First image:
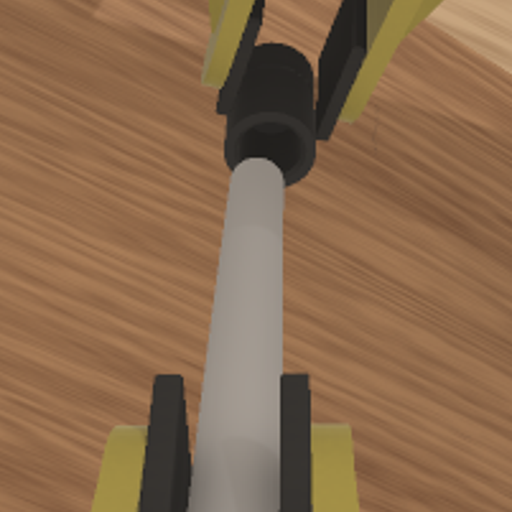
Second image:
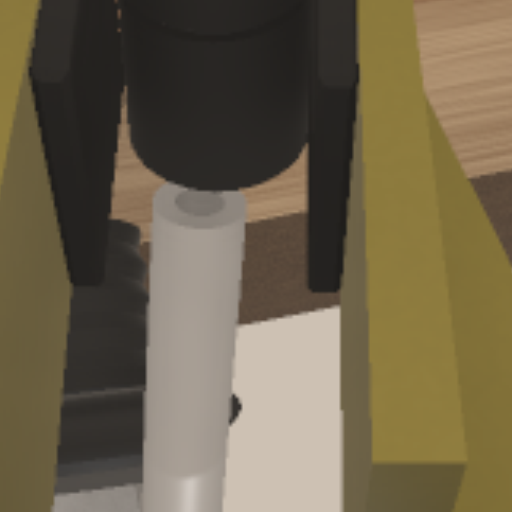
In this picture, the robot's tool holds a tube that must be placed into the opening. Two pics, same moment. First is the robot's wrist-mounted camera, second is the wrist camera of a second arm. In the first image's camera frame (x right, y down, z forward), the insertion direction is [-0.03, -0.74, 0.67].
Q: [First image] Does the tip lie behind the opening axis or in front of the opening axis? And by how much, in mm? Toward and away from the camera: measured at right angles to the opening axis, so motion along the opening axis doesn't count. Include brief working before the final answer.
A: The first image: tip at (256, 182), opening at (270, 151)
The second image: tip at (200, 202), opening at (218, 126)
Let g be the gap along the axis, d the offset away from the first image's camera, and s the offset to the right in the first image
s ≈ -1.8 mm
In the first image it looks 4.5 mm out along the axis: 0.52 g + 0.85 d + 0.01 s = 4.5
In the second image it looks 6.1 mm out along the axis: 0.72 g - 0.66 d + 0.22 s = 6.1
Solving: g = 8.9 mm, d = -0.1 mm
Answer: 0.1 mm in front
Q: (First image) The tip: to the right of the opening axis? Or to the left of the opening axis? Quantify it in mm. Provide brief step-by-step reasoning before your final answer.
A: Tip at (256, 182), opening at (270, 151)
Gap along the axis ≈ 8.9 mm
Pushed straight in, it lands at (258, 150)
Its miss has a component of 11.8 px to the left
Scale that way ≈ 6.74 px/mm
Offset = 11.8 / 6.74 = 1.8 mm
Answer: 1.8 mm left
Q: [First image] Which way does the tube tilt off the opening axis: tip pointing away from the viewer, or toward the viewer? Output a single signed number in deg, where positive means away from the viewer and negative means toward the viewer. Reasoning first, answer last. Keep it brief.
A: Tip at (256, 182)
50 mm back along its center line: (245, 336)
If it were straight, that would be at (247, 431)
The difference has a component of 84.9 px toward the viewer
At about 6.83 px/mm, that's 84.9 / 6.83 = 12.4 mm
Its back end leans asin(12.4 / 50) = 14° that way, so its tip points away from the viewer
Answer: 14
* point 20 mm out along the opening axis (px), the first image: (267, 228)
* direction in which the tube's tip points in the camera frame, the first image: [-0.04, -0.55, 0.84]
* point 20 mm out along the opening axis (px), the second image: (223, 293)
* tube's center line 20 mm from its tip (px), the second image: (188, 390)
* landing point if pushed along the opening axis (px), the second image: (196, 122)
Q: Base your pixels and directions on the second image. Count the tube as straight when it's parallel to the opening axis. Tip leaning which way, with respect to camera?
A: Away from the camera.
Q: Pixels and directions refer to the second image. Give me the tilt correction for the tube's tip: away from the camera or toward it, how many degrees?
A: Toward the camera, 14°
